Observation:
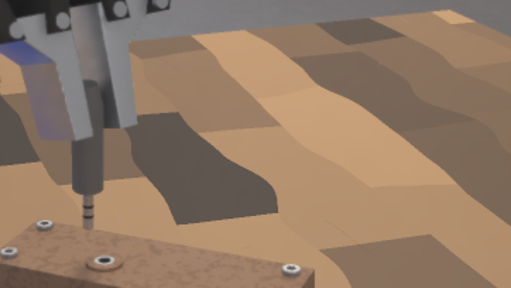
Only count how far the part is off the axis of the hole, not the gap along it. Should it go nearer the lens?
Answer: Yes

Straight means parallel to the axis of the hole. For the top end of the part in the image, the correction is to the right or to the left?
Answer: left

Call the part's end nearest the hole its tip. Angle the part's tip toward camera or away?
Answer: toward

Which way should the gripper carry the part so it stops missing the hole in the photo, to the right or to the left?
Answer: It should carry it to the right.

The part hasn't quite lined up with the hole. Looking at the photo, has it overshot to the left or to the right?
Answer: It has overshot to the left.
